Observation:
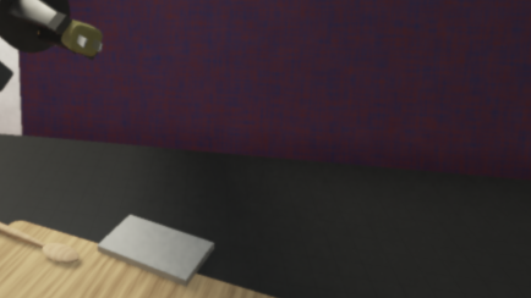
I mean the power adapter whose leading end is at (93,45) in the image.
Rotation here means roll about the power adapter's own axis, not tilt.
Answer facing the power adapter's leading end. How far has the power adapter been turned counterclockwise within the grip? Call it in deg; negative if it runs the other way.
+21.4
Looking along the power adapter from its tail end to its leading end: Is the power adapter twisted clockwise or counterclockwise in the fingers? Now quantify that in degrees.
21.4° clockwise
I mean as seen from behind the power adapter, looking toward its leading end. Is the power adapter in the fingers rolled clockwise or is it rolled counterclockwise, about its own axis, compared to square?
clockwise
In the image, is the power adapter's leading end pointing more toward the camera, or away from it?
toward
